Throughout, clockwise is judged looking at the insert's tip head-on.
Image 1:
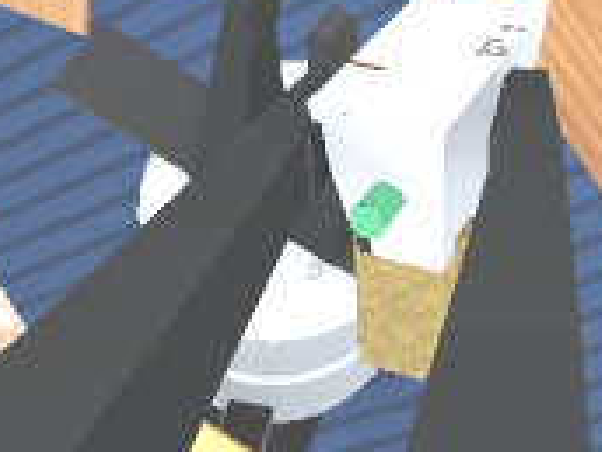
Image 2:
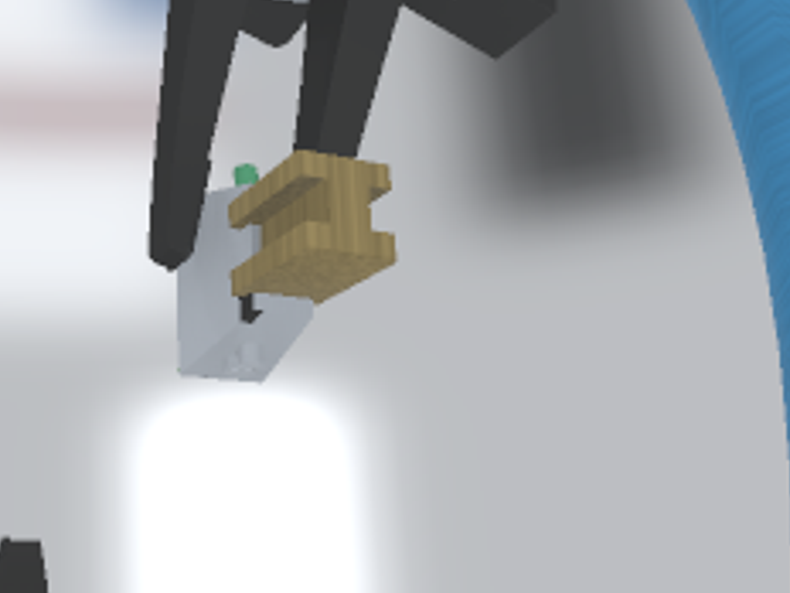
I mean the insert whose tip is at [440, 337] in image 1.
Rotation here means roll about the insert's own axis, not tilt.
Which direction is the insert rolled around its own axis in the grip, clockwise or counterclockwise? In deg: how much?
Counterclockwise, 16°

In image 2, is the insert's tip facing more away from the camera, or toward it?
Toward
